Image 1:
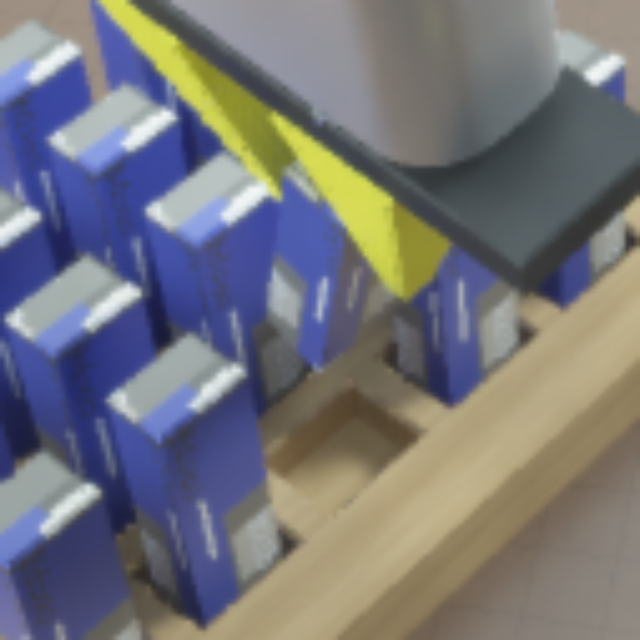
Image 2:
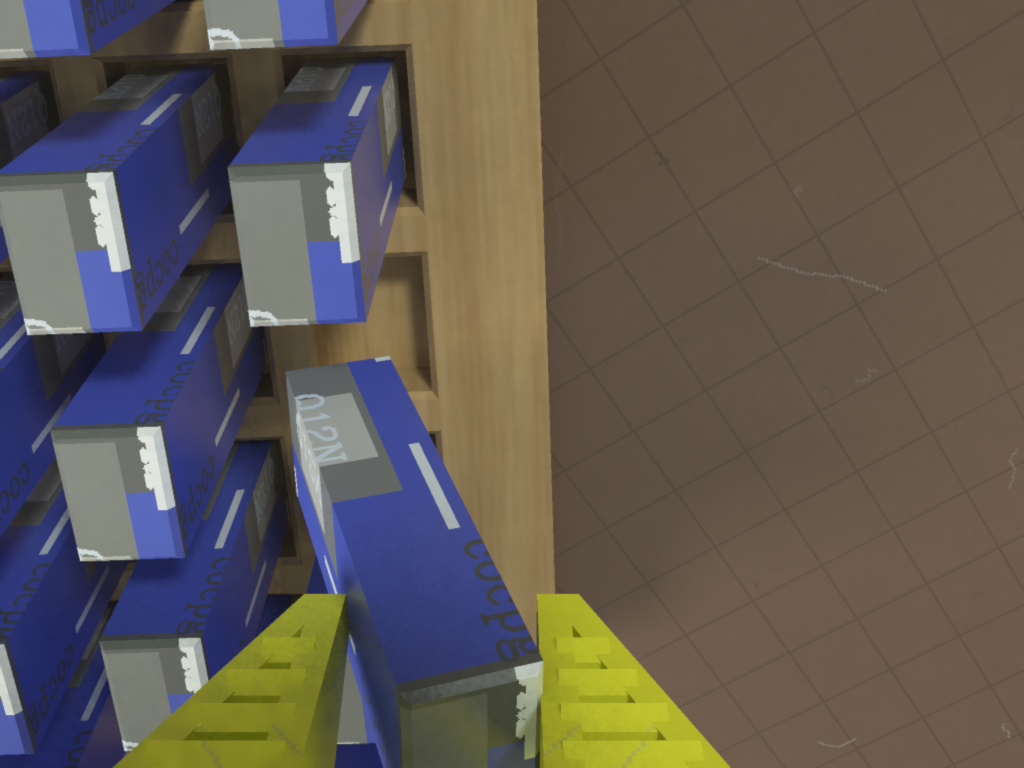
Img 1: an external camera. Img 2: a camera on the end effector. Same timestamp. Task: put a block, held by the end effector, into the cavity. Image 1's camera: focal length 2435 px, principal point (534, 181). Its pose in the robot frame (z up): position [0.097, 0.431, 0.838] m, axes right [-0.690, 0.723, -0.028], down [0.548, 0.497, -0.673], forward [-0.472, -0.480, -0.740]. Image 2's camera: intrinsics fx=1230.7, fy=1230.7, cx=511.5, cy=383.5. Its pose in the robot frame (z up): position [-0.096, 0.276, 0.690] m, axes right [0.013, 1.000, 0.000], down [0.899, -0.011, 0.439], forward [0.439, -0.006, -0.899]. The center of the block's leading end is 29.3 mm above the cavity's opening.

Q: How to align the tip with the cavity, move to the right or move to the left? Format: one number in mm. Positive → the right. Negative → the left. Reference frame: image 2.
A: 0.5
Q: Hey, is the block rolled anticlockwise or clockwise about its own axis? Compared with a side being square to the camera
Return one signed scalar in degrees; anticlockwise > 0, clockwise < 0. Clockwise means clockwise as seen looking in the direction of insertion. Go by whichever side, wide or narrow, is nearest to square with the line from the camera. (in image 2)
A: -15
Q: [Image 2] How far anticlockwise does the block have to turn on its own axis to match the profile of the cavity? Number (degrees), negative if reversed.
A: 2
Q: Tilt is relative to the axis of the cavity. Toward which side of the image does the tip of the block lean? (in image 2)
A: Left
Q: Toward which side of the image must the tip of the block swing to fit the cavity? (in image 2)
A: Right
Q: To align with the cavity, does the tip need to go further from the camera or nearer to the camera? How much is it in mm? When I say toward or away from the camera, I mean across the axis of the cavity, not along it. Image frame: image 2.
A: further, 1.9 mm
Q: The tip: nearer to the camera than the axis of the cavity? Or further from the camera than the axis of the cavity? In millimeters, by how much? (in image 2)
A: nearer, 1.9 mm
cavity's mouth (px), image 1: (340, 446)
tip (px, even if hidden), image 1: (333, 314)
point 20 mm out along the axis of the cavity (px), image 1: (328, 363)
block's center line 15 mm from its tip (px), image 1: (340, 271)
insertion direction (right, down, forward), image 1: [0.03, 0.67, 0.74]
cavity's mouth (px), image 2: (369, 329)
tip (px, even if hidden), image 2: (340, 422)
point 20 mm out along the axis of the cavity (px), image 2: (351, 399)
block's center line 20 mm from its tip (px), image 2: (384, 532)
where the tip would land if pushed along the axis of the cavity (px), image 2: (369, 316)
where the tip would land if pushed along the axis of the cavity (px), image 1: (350, 438)
